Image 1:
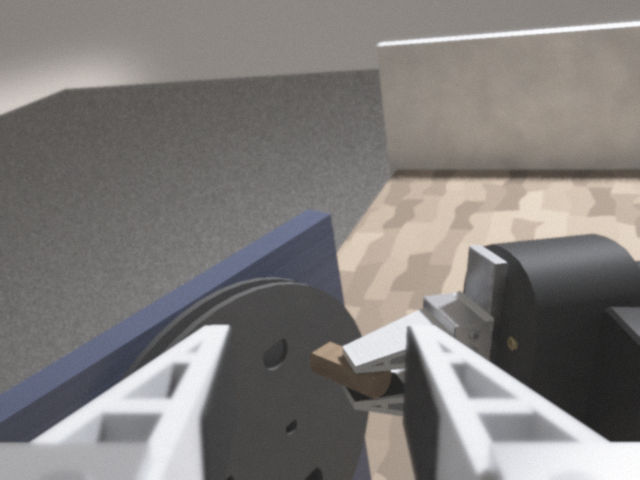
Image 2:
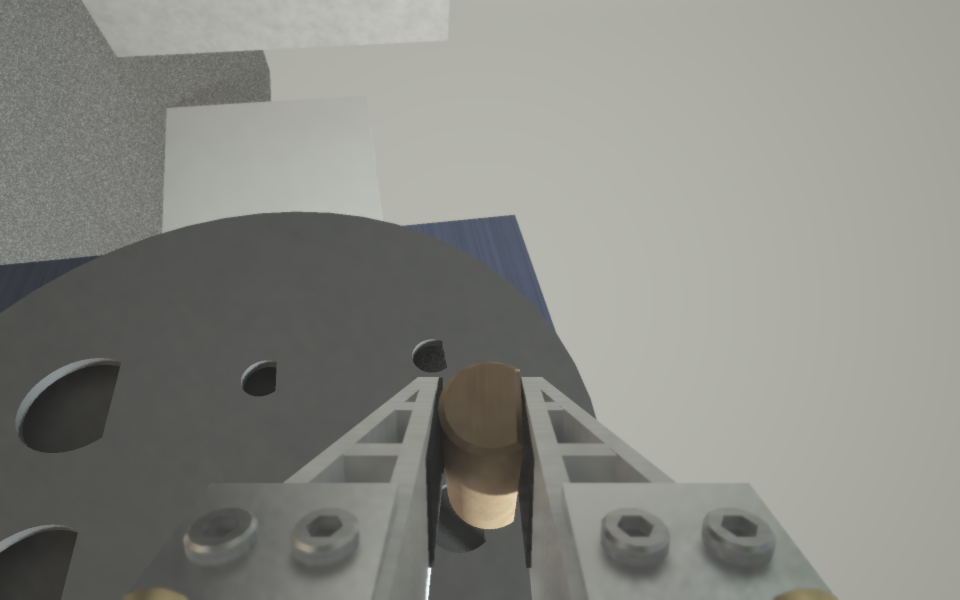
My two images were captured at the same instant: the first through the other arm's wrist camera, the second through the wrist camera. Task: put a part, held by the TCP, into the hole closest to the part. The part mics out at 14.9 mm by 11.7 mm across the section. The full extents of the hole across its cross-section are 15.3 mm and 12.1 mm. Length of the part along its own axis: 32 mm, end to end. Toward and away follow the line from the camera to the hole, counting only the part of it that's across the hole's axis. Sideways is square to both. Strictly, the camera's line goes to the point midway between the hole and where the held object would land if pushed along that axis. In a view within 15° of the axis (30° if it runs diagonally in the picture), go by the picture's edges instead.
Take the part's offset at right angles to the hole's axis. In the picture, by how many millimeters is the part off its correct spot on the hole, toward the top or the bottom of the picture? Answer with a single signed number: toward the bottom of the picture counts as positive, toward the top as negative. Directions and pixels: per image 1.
-6.2 mm

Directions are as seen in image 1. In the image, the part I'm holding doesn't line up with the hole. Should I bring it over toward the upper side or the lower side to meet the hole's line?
lower

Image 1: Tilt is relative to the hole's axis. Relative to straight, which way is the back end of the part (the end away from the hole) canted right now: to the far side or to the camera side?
Far side

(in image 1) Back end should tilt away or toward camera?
toward

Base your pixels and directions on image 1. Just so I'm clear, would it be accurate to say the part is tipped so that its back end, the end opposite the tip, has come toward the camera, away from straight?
No

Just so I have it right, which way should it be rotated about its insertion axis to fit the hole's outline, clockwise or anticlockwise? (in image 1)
Anticlockwise
